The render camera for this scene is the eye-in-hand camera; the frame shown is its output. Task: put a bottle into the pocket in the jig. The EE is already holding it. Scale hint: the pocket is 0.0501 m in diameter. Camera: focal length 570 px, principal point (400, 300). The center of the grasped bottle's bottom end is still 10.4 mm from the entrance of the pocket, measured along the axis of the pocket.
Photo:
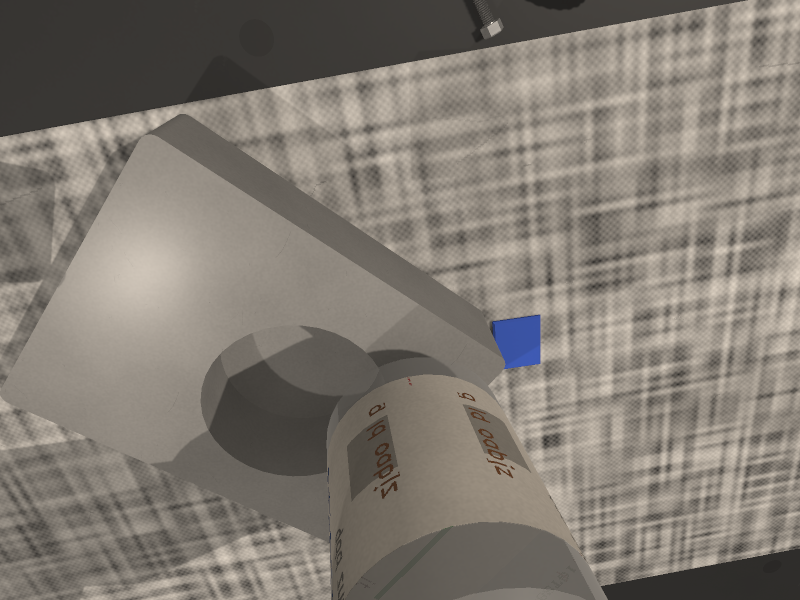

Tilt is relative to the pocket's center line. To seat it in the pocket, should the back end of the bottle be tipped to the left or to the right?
left

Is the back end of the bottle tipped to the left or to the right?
right

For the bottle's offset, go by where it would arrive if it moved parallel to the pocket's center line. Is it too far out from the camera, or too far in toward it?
Too far out from the camera, 2 mm.

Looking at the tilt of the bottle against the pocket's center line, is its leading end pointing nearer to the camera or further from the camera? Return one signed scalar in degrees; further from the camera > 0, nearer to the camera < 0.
5

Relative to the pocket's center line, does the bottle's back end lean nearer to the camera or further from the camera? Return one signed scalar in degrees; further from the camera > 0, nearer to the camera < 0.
-5

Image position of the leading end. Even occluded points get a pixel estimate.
(414, 431)

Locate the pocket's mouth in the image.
(296, 406)

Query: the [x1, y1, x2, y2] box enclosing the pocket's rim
[201, 325, 388, 475]

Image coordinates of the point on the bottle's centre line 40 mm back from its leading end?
(447, 550)

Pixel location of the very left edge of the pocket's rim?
(201, 410)

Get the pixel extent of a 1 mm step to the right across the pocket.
3.7

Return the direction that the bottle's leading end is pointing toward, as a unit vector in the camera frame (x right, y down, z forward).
[-0.14, -0.37, 0.92]

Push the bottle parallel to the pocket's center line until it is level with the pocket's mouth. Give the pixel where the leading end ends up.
(410, 407)

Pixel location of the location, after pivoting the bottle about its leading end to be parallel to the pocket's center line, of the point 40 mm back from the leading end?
(437, 563)
